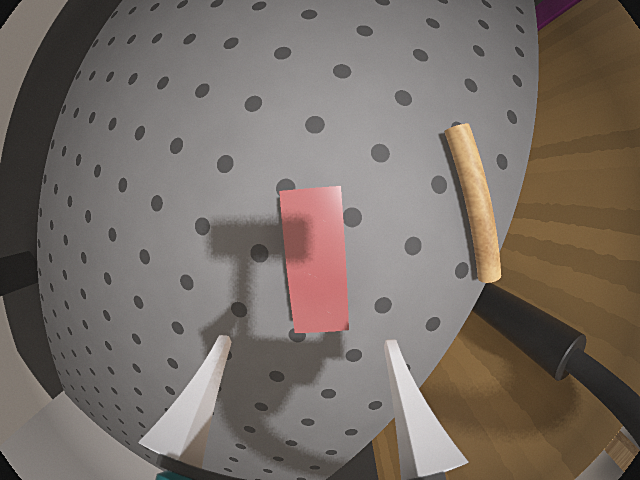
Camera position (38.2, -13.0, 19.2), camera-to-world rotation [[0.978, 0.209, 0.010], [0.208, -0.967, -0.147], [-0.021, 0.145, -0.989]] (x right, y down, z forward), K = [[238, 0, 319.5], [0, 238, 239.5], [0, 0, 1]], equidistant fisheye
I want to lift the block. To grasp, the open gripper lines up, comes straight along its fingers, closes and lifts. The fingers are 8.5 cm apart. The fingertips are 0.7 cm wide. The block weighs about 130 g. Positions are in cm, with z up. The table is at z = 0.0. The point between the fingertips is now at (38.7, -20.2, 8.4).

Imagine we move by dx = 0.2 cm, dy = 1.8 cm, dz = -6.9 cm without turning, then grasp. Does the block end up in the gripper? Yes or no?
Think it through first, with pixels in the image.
Open fingertips: (265, 275) and (373, 276)
Their height above the table: 1.5 cm
Way in: clear.
The fingers overlap it by 2.0 cm from their tips.
Width at the pads: 4.2 cm
Once gripped, the pads press on it about 5° from head-on.
Weight: about 130 g
Center of mass: (316, 260)
The pads can hold that.
Answer: Yes
